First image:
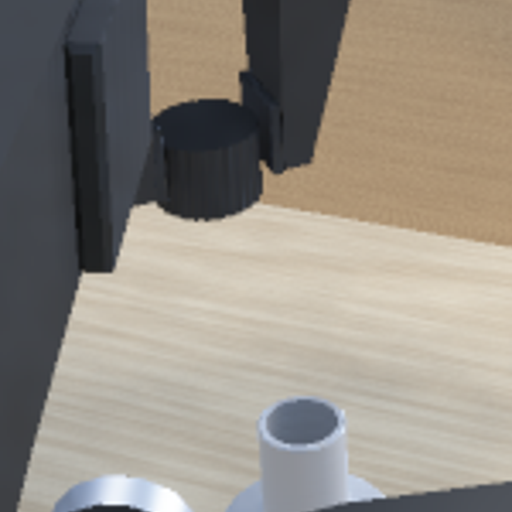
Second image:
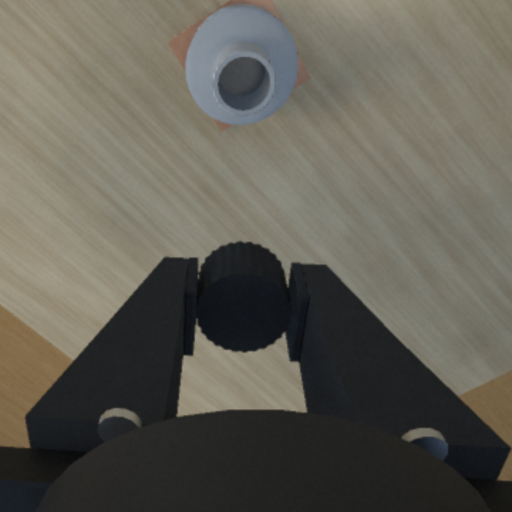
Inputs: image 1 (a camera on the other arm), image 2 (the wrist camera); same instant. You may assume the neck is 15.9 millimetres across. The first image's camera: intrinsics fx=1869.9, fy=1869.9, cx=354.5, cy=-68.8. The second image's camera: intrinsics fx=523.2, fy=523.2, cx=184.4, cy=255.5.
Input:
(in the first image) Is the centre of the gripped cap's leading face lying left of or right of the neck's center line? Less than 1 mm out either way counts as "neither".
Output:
Left

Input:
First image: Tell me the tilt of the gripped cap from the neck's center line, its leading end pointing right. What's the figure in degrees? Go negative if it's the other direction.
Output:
0

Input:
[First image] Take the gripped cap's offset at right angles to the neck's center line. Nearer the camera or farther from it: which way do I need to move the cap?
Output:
Nearer the camera.

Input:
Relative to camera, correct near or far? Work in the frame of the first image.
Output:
Near
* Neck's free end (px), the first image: (301, 422)
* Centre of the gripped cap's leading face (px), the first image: (208, 192)
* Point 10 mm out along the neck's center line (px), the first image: (299, 375)
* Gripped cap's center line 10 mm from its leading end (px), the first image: (205, 146)
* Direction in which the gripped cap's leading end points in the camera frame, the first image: [0.03, 0.92, 0.39]
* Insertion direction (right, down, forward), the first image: [0.03, 0.92, 0.39]
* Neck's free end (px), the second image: (243, 84)
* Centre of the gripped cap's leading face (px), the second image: (241, 279)
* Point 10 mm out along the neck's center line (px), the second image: (245, 92)
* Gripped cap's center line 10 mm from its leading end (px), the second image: (242, 302)
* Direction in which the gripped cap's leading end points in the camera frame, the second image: [0.07, -0.47, 0.88]
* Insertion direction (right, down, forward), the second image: [0.07, -0.48, 0.88]
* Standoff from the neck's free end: 26 mm
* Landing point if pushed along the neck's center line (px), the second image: (238, 232)
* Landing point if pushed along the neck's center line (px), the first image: (217, 306)
